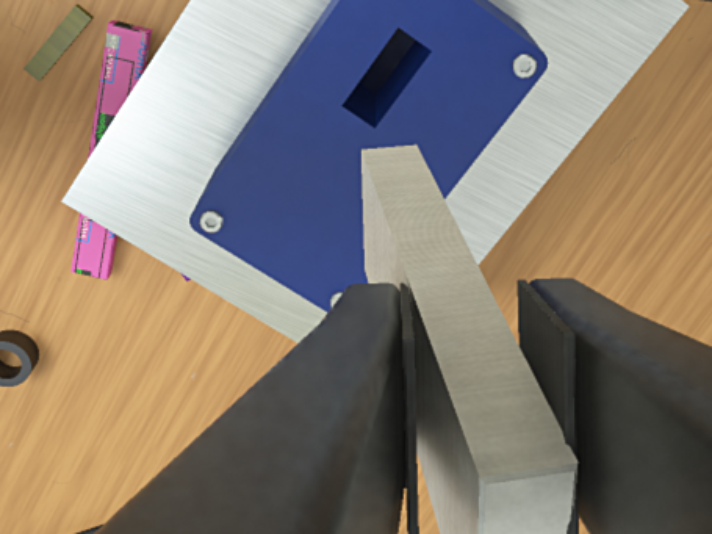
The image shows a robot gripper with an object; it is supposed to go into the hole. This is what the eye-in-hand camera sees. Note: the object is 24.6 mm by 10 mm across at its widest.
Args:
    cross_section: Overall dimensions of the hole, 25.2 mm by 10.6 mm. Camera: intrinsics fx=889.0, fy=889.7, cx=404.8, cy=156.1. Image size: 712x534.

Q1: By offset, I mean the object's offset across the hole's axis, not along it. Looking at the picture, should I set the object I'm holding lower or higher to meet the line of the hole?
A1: higher
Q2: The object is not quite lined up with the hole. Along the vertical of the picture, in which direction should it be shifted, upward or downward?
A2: Upward
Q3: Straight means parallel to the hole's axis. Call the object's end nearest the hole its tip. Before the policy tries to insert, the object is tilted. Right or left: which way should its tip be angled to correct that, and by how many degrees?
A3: Right, 10 degrees
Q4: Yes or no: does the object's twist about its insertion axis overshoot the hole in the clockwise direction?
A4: No
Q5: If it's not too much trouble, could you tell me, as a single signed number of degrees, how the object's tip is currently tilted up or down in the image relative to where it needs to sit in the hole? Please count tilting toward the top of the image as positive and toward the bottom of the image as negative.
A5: +5°
